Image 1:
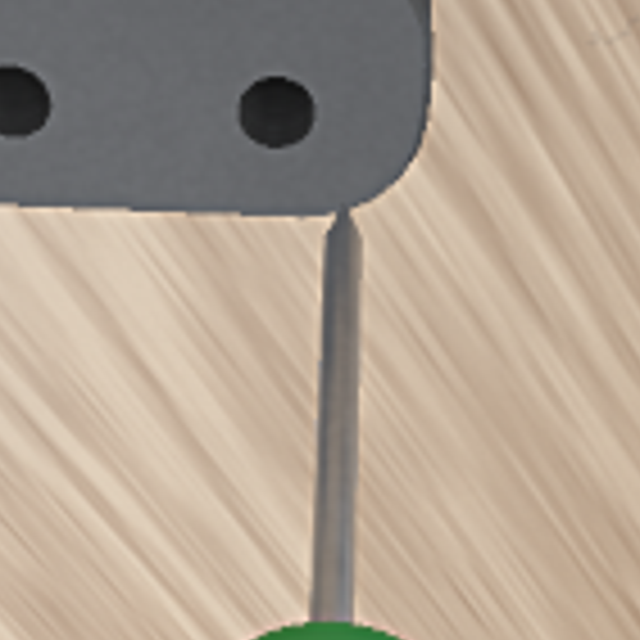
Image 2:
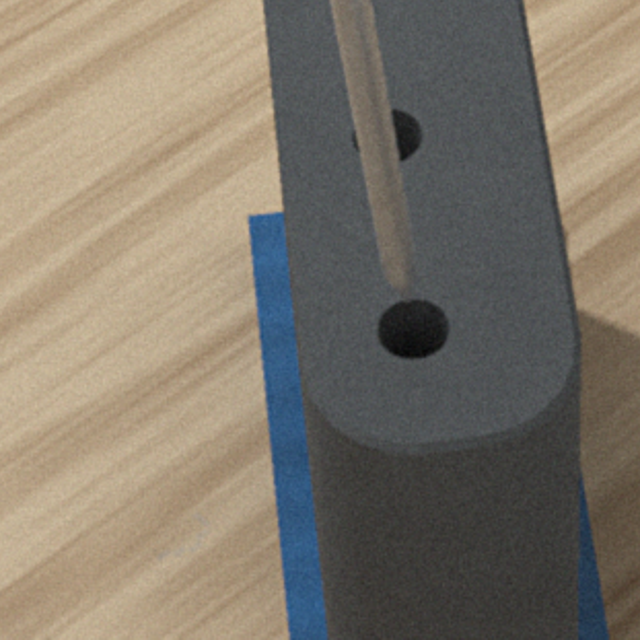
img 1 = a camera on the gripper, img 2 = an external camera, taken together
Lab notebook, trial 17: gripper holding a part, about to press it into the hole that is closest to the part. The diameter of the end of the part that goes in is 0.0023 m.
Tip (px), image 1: (344, 207)
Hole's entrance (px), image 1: (276, 112)
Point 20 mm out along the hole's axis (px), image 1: (269, 295)
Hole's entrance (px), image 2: (413, 329)
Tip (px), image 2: (406, 300)
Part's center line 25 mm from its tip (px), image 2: (360, 53)
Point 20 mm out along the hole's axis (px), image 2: (404, 146)
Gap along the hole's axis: 9 mm
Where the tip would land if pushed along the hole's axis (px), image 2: (411, 382)
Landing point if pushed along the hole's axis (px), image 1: (344, 124)

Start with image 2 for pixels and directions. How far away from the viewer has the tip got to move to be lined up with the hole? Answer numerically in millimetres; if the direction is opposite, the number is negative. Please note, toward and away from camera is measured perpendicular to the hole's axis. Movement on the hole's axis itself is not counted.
4

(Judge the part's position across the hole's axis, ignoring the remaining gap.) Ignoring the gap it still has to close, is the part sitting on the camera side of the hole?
Yes

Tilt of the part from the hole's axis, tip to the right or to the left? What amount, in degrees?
Right, 4°

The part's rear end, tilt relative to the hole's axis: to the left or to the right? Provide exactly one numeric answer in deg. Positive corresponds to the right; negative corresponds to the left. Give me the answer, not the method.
-4

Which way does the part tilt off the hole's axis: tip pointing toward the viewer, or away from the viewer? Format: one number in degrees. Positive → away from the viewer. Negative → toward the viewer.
-1
